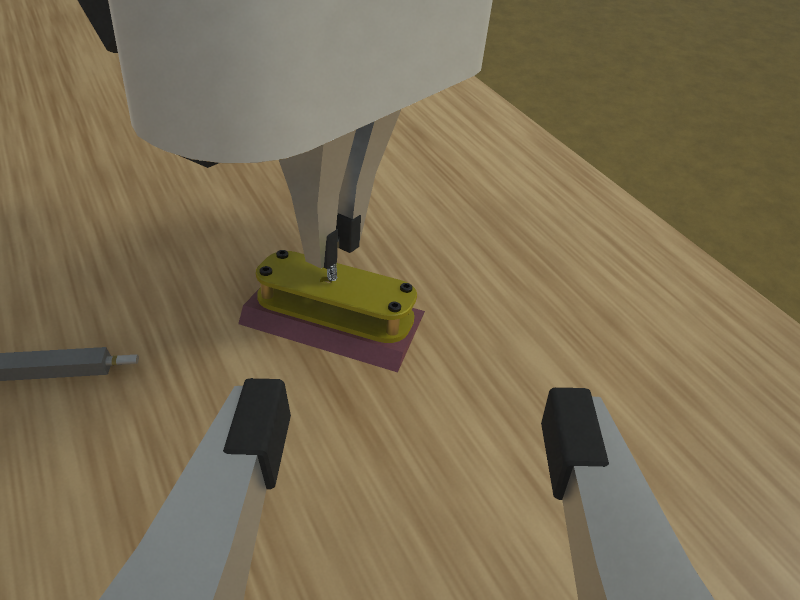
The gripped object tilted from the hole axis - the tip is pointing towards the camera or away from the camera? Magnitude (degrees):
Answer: Hard to tell from this view: somewhere between 15.0° towards and 14.0° away. A closer look or another angle would help.
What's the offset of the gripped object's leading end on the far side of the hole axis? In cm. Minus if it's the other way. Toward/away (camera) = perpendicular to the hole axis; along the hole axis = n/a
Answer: -0.23
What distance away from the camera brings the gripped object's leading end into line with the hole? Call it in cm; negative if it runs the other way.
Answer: 0.23
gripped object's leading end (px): x=332, y=278
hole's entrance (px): x=325, y=280
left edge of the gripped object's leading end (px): x=327, y=278
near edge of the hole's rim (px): x=325, y=283
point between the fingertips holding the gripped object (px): x=333, y=253
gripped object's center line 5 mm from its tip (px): x=331, y=268
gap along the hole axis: 0.25 cm
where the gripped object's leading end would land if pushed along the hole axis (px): x=332, y=283
